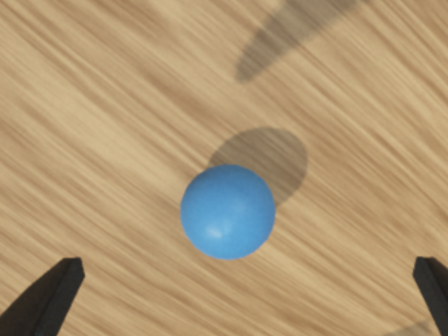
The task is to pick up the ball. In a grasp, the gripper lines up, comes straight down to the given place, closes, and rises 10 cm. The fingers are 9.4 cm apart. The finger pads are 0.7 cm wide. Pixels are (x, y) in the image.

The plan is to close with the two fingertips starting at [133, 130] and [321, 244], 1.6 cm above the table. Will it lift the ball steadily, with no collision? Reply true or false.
true
